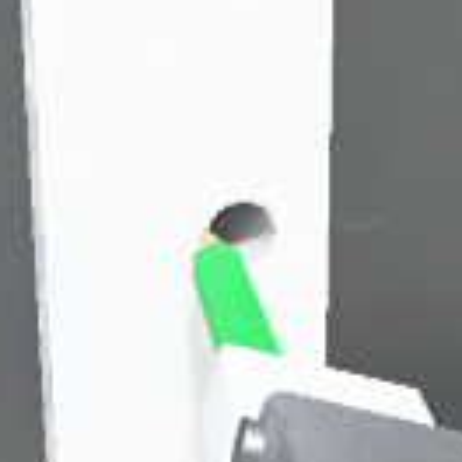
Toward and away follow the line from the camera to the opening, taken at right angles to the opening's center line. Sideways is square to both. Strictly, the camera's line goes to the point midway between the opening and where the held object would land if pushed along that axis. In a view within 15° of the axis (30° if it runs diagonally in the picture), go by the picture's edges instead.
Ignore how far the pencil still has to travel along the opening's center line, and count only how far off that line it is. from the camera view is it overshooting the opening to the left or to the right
to the left
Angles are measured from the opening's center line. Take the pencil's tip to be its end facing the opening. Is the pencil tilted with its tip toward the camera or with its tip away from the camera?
It's tilted 3.0° with its tip away from the camera.
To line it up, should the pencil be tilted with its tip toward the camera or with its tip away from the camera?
Tilt it 3.0° with its tip toward the camera.
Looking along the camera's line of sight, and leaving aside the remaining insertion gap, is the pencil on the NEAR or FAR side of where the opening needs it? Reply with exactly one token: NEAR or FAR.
NEAR
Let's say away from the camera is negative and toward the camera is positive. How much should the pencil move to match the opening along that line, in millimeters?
-4.4 mm
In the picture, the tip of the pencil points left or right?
right
